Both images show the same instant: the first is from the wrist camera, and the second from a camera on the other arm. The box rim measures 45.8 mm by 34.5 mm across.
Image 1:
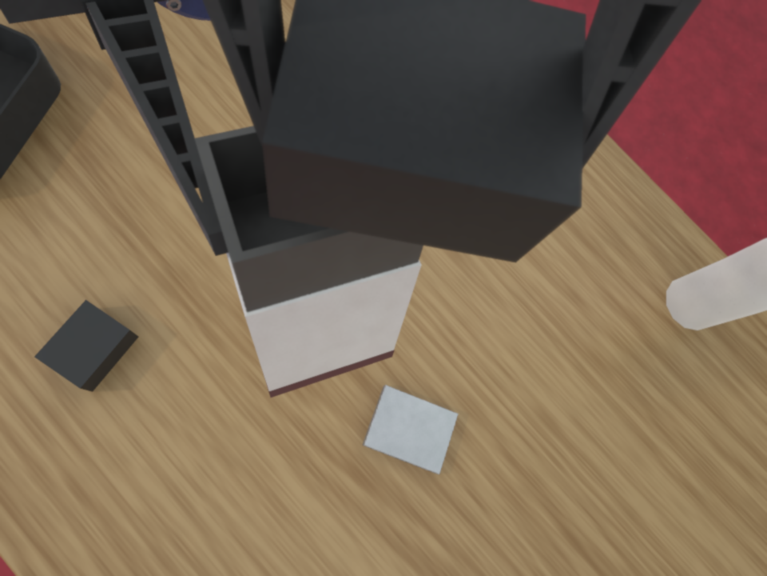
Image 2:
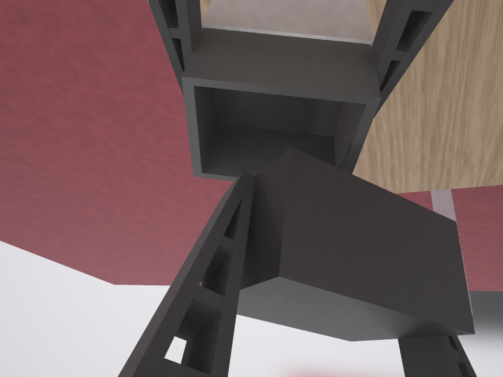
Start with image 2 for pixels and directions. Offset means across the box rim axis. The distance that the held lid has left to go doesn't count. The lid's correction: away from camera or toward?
Toward the camera.
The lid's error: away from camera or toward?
Away from the camera.
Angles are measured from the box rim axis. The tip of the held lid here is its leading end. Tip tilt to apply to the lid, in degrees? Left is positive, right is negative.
+2°
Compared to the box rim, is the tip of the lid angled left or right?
Right.
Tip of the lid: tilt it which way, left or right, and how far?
2° to the left
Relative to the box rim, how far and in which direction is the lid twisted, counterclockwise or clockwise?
It's twisted 27° clockwise.
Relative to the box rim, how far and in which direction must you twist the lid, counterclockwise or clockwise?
Twist it 27° counterclockwise.
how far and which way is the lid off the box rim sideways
15 mm right
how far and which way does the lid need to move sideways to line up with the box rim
15 mm left
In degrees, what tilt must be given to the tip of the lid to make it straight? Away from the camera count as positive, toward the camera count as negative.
+11°
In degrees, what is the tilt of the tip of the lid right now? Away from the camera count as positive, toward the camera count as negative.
-11°
